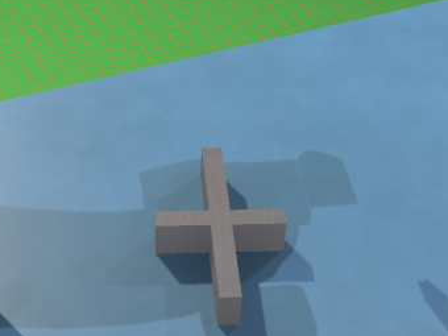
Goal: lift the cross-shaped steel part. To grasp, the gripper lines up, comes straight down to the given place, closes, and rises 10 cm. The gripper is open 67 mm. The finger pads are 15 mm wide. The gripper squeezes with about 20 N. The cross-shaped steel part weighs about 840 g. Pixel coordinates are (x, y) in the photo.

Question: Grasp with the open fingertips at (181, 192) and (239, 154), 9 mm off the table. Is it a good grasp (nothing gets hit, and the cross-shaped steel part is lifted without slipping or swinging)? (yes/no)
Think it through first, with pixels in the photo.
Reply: Way in: clear.
The fingers overlap it by 19 mm from their tips.
Width at the pads: 29 mm
Once gripped, the pads press on it about 20° from head-on.
Weight: about 840 g
Center of mass: (219, 231), 72 mm horizontally from the middle of where it's gripped
That's more twist than the pads can resist.
Answer: no
